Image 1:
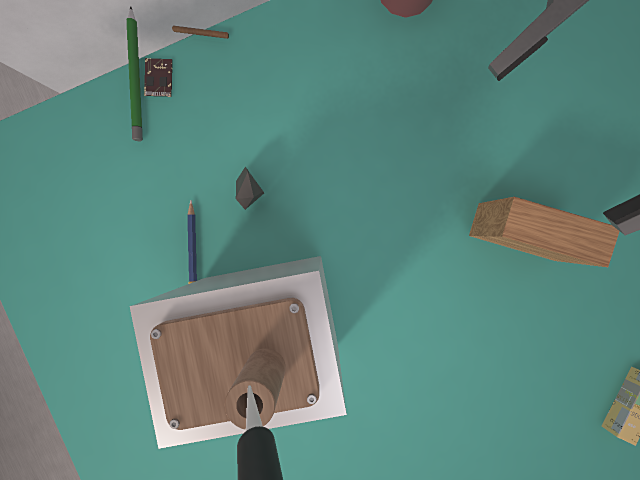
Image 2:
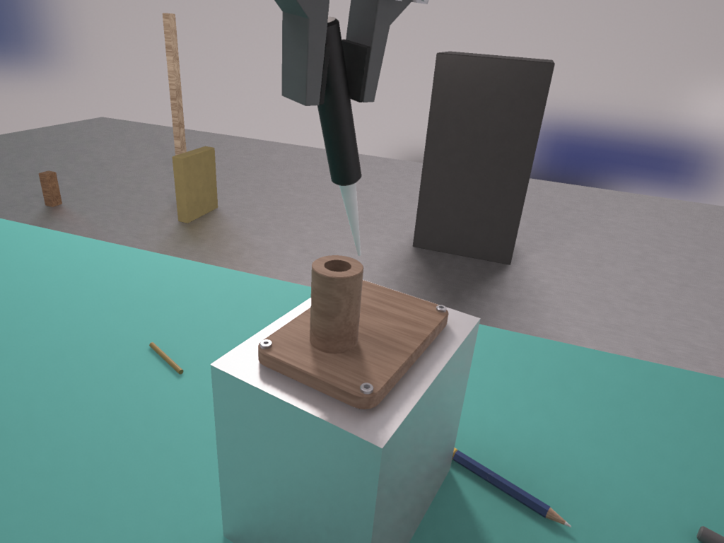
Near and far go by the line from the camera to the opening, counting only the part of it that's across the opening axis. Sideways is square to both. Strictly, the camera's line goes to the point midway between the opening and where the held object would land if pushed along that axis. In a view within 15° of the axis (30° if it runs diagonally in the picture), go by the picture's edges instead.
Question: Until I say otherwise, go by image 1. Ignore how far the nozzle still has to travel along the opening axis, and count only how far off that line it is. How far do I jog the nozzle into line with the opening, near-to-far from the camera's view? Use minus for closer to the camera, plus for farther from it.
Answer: +15.2 mm
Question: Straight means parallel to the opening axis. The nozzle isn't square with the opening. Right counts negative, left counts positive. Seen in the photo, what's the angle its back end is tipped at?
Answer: -16°
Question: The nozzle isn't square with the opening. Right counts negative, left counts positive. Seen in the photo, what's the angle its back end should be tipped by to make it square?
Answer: 16°
